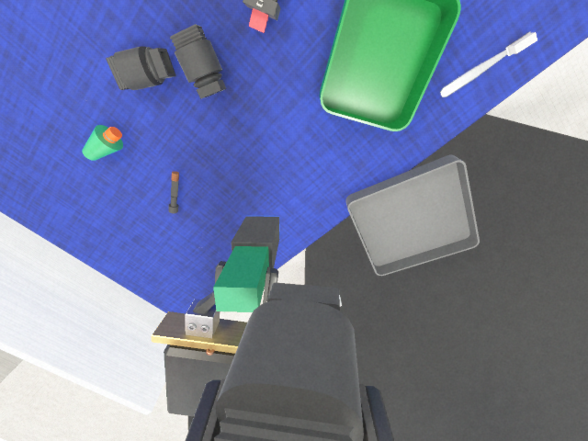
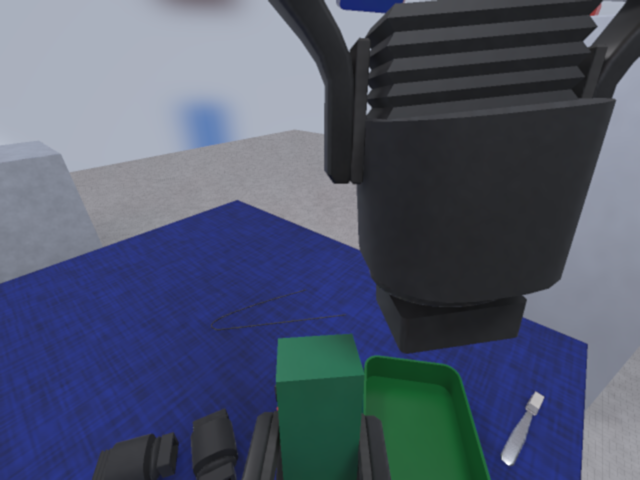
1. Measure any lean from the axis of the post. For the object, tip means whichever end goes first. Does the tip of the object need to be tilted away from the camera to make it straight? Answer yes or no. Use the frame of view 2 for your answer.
no
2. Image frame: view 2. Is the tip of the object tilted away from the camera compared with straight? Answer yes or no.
yes
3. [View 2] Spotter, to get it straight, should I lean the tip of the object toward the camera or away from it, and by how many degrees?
Toward the camera, 4°
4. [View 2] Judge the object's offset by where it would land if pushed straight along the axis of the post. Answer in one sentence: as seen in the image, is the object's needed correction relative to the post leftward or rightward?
Its needed correction is leftward.
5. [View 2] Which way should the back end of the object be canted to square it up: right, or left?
It should be canted right.
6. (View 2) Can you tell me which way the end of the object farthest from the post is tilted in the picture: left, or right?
Left
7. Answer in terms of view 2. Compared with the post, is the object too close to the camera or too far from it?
Too far
